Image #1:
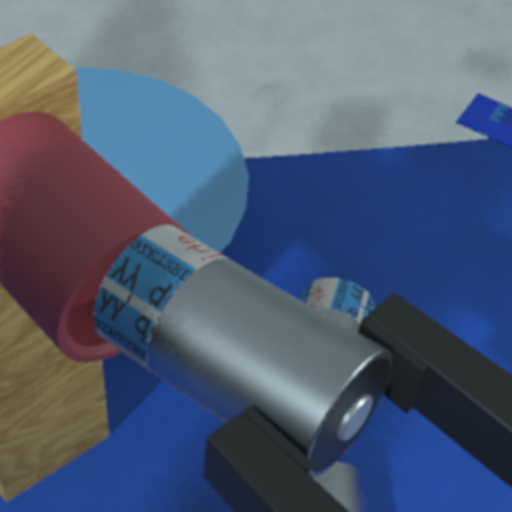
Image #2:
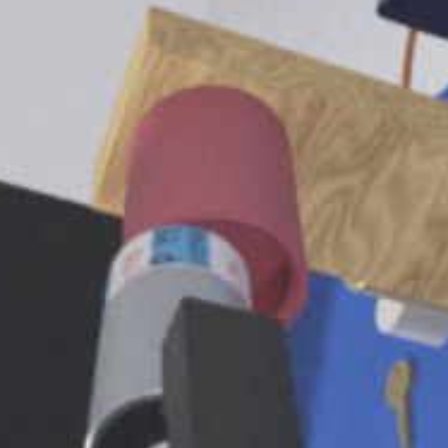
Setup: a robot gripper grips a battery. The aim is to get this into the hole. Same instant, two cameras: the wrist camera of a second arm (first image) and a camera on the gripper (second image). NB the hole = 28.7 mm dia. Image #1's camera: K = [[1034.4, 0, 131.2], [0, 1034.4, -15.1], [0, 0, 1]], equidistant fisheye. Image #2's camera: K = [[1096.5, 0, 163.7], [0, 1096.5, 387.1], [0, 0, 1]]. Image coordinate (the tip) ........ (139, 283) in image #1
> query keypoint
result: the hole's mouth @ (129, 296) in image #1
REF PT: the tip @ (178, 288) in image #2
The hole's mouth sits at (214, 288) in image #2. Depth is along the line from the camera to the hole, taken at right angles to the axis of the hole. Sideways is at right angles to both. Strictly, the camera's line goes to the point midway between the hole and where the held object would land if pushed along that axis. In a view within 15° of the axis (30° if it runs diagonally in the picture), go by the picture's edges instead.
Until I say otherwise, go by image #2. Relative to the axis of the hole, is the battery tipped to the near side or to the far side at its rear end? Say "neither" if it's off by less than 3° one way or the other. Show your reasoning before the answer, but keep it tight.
Tip at (178, 288)
10 mm back along its center line: (177, 317)
If it were straight, that would be at (178, 324)
The difference has a component of 6.8 px to the near side
At about 4.29 px/mm, that's 6.8 / 4.29 = 1.6 mm
Its rear end leans asin(1.6 / 10) = 9° that way, so its tip points to the far side
So: near side
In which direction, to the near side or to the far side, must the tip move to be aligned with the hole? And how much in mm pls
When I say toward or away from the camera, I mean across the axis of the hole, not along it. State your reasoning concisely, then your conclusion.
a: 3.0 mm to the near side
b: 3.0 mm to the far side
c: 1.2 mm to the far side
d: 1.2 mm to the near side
Image #2: tip at (178, 288), hole at (214, 288)
Image #1: tip at (139, 283), hole at (129, 296)
Let g be the gap along the axis, d the offset away from image #2's camera, and s the offset to the right in image #2
s ≈ -6.6 mm
In image #2 it looks -0.3 mm out along the axis: 0.64 g + 0.77 d + 0.02 s = -0.3
In image #1 it looks -0.3 mm out along the axis: 0.87 g - 0.03 d + 0.5 s = -0.3
Solving: g = 3.3 mm, d = -3.0 mm
So: b
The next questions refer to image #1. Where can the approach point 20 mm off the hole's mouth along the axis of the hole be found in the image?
(194, 358)
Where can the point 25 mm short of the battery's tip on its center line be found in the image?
(239, 347)
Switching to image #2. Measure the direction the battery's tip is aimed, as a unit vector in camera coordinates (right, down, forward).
[0.02, -0.58, 0.81]
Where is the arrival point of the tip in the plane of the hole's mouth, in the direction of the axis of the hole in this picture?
(178, 277)
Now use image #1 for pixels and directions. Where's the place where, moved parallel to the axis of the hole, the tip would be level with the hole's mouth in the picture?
(129, 273)
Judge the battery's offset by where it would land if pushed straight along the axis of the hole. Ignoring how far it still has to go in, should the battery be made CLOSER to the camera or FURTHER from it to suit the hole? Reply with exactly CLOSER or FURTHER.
FURTHER
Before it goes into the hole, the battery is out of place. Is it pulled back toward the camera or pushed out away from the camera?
Pulled back
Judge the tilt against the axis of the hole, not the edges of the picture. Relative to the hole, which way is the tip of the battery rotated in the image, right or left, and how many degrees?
Left, 9 degrees
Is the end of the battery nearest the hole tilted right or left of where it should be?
left
